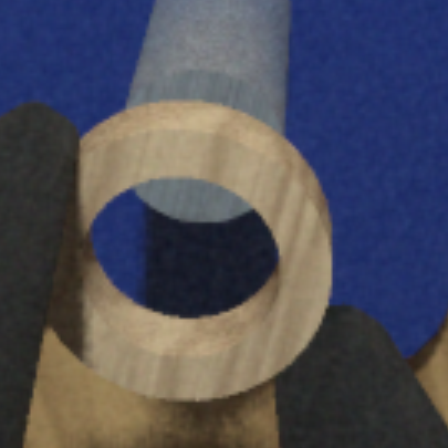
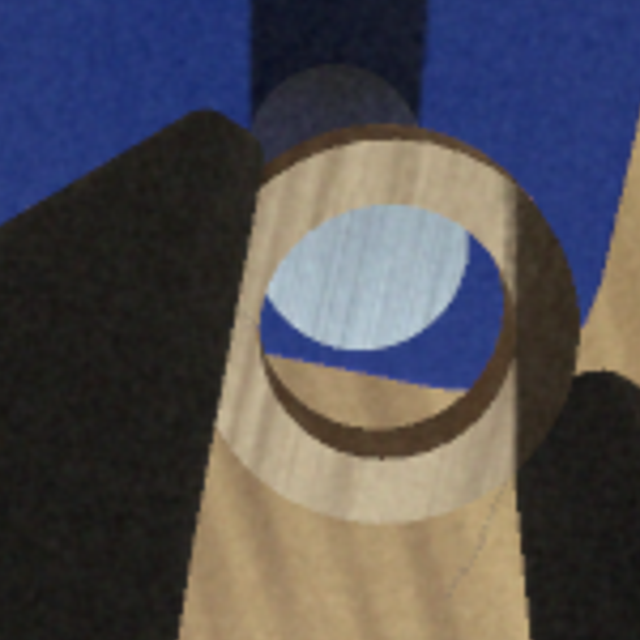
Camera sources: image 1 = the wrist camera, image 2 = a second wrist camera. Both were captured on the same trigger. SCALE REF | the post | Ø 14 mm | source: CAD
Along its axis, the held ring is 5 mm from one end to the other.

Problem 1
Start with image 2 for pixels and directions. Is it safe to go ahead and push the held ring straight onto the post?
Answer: Yes. It's lined up and straight, so guide it straight on.
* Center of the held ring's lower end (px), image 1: (186, 232)
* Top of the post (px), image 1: (200, 147)
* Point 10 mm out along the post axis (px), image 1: (191, 201)
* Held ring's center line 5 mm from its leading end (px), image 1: (181, 265)
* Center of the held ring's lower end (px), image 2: (380, 307)
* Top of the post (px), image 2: (362, 244)
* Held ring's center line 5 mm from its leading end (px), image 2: (387, 330)
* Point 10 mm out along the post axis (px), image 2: (373, 282)
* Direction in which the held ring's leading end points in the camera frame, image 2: [-0.08, -0.05, 1.00]
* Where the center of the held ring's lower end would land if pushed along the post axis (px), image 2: (362, 246)
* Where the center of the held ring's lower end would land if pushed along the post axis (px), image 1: (200, 146)

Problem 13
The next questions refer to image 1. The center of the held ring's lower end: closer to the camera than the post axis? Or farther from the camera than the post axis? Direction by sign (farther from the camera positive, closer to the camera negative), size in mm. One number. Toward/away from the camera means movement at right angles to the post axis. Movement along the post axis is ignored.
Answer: -0.1
